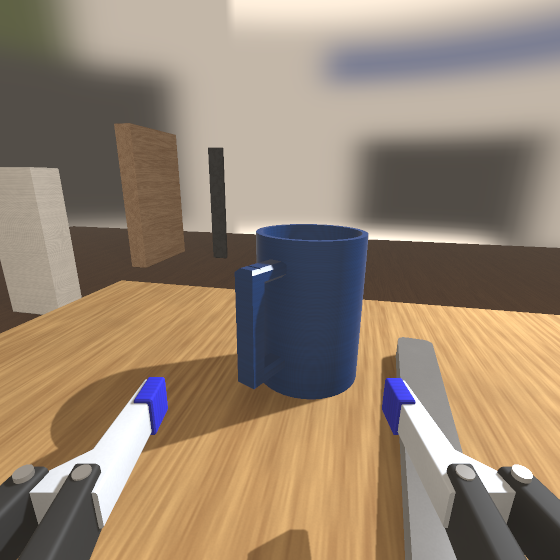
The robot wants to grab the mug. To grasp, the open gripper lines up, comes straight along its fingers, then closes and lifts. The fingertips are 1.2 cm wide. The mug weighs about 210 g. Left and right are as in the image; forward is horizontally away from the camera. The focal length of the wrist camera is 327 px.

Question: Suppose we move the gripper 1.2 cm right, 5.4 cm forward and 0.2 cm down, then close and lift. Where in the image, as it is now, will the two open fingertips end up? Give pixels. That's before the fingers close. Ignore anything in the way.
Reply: (219, 336) and (374, 337)

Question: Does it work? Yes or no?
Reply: Yes

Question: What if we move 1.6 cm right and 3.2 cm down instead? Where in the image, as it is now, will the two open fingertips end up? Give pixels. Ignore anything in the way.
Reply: (210, 456) and (411, 456)

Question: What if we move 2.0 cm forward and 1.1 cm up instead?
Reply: (179, 345) and (372, 345)

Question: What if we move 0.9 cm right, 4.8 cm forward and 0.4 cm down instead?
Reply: (212, 344) and (371, 345)

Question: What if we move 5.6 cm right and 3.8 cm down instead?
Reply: (304, 467) and (502, 467)

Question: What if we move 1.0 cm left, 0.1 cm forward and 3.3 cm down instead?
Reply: (151, 455) and (351, 455)

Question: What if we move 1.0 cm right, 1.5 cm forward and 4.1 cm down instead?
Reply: (206, 447) and (386, 447)

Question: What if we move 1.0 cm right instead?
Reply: (191, 393) and (407, 394)

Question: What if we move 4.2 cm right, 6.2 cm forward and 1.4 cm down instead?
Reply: (274, 348) and (419, 349)
